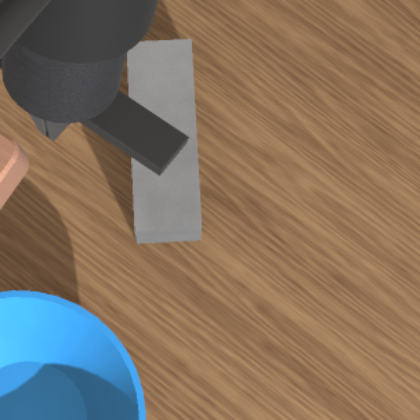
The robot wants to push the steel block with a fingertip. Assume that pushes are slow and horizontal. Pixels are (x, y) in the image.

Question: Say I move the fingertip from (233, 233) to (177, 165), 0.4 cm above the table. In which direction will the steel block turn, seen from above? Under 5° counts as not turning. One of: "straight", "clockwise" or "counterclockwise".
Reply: clockwise
